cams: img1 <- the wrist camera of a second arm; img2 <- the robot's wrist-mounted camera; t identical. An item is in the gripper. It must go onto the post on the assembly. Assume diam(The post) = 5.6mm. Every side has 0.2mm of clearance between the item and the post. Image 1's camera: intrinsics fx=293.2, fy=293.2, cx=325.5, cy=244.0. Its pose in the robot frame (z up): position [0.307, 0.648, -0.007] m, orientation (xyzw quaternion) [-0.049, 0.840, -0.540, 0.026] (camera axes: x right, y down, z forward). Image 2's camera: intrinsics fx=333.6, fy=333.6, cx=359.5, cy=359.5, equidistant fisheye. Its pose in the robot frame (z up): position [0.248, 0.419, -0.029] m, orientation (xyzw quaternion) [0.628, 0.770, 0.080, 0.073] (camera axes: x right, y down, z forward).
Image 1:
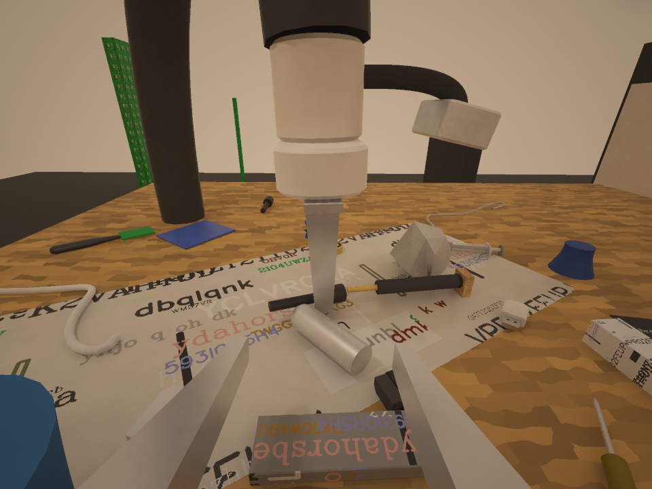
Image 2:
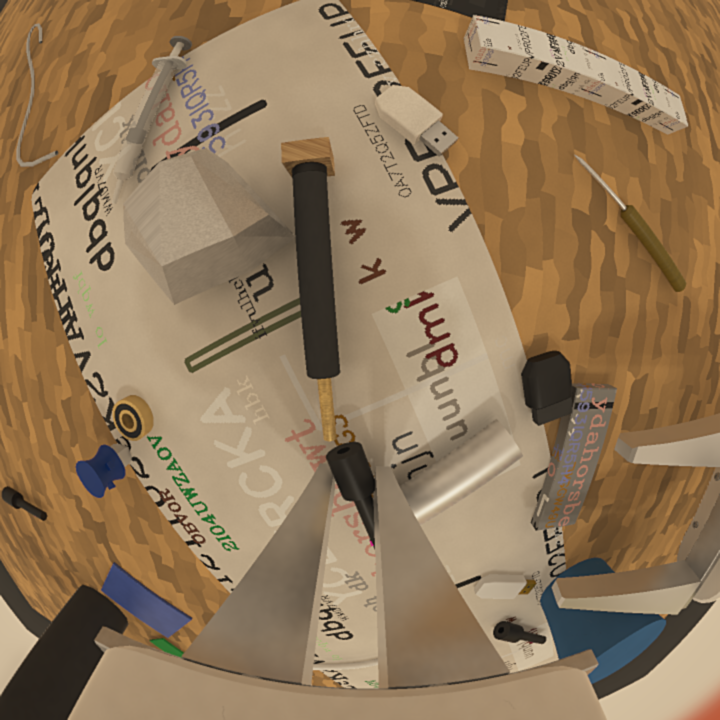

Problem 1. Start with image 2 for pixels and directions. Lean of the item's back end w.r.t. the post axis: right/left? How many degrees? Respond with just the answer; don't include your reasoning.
15 deg right

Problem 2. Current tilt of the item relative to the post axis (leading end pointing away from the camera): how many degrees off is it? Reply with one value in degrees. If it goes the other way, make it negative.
5

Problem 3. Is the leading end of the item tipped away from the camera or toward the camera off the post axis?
away

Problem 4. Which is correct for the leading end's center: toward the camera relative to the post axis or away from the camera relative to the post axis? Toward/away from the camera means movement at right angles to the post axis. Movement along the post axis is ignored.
toward

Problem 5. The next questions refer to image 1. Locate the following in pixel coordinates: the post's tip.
(347, 289)

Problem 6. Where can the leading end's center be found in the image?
(342, 292)

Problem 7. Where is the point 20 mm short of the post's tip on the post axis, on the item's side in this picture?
(325, 291)

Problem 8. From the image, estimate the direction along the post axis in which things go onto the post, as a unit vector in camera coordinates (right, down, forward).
[0.99, -0.06, 0.14]

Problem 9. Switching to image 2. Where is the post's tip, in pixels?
(330, 438)

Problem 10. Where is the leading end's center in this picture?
(343, 450)

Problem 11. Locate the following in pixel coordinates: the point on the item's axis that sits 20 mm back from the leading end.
(358, 488)

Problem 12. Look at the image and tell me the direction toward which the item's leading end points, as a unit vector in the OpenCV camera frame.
[-0.32, -0.94, -0.14]

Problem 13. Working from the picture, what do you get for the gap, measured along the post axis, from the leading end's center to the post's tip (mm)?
5.6

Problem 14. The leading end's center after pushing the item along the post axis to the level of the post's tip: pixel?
(342, 438)

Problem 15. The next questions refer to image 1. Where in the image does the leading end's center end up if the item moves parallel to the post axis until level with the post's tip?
(348, 292)

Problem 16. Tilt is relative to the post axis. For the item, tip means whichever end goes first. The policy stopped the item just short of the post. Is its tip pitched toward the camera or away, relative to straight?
Its tip is pitched away from the camera.

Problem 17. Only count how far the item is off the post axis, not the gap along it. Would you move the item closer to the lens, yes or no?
No

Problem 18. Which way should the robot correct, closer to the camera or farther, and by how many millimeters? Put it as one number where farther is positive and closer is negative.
+5.0 mm
